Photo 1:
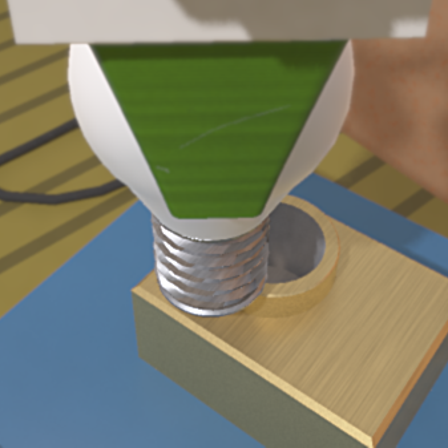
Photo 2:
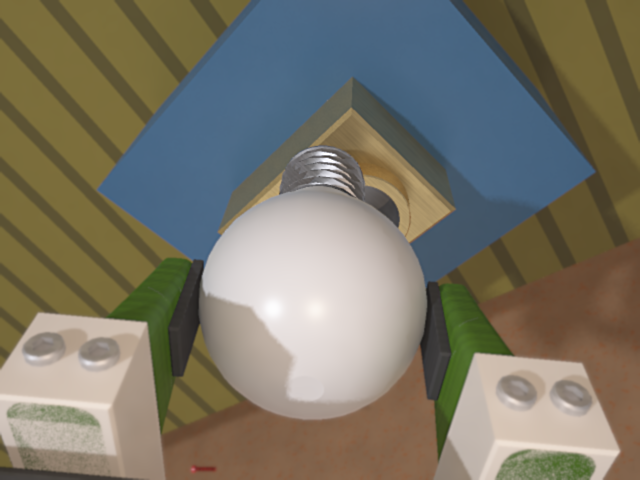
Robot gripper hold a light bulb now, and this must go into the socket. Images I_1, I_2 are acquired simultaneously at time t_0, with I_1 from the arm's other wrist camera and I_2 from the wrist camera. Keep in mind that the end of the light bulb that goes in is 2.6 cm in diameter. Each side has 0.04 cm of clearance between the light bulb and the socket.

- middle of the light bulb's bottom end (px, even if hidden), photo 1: (211, 274)
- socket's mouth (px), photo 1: (270, 240)
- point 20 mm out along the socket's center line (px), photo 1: (275, 181)
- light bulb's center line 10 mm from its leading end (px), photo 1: (211, 245)
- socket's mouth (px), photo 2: (359, 220)
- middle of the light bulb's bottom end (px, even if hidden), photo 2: (323, 181)
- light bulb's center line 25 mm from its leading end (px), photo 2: (319, 225)
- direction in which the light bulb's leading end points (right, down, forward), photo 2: [0.05, -0.57, 0.82]
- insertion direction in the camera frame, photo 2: [0.06, -0.57, 0.82]
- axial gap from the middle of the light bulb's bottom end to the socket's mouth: 3.4 mm
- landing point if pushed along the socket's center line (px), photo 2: (324, 176)
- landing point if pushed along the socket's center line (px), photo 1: (211, 283)
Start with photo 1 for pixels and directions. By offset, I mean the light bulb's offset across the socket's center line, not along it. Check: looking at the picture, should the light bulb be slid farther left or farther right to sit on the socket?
Farther right
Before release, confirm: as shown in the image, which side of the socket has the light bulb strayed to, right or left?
Left
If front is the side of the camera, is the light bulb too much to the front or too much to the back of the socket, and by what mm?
Too much to the front, 14.2 mm.
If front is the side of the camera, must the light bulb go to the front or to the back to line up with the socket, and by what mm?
To the back, 14.2 mm.
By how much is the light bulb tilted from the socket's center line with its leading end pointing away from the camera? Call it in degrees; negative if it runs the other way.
-1
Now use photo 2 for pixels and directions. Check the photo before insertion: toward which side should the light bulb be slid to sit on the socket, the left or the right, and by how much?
The right, 12.0 mm
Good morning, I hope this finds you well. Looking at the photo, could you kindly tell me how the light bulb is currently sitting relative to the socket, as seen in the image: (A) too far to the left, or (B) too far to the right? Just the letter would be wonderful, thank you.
A
